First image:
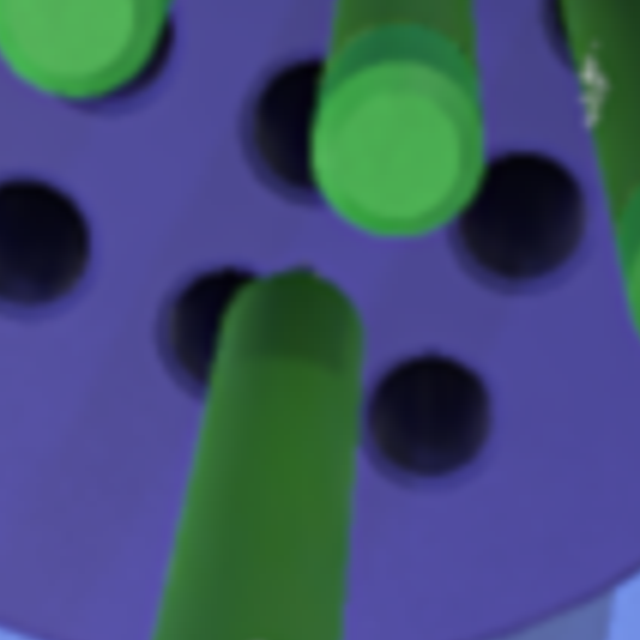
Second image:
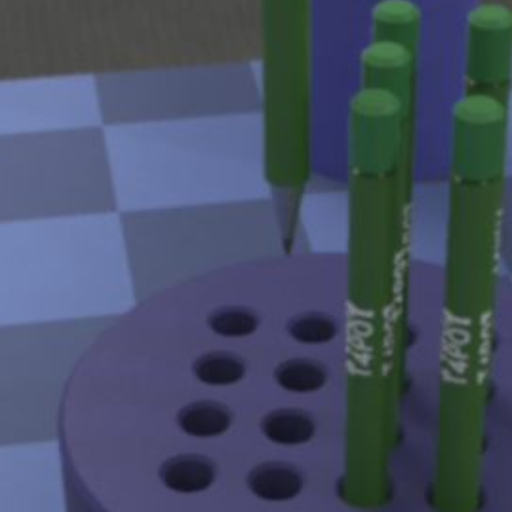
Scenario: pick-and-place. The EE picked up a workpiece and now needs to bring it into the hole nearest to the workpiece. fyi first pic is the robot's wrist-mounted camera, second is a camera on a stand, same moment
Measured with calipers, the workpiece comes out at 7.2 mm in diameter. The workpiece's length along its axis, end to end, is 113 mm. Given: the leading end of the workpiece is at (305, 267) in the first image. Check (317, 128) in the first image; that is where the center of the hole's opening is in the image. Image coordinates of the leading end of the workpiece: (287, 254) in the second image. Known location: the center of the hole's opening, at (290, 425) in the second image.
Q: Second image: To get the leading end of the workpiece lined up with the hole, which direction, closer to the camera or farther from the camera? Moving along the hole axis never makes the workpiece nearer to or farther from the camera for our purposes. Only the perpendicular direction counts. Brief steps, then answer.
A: Leading end at (287, 254), hole at (290, 425)
Gap along the axis ≈ 35.3 mm
Pushed straight in, it lands at (288, 427)
Its miss has a component of 2.2 px closer to the camera
Scale that way ≈ 3.64 px/mm
Offset = 2.2 / 3.64 = 0.6 mm
Final answer: Farther

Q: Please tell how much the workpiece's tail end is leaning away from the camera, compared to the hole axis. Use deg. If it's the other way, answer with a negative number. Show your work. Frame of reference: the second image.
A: If it were straight, the workpiece would be seen about 57° from end-on
It's seen about 57° from end-on
Its tail end leans 57 - 57 = 0°
Final answer: 0
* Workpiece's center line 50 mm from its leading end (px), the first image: (257, 578)
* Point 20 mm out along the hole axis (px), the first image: (305, 198)
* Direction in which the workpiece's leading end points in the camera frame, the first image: [0.05, -0.47, 0.88]
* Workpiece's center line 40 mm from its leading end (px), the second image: (285, 27)
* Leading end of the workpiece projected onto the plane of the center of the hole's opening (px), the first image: (325, 133)
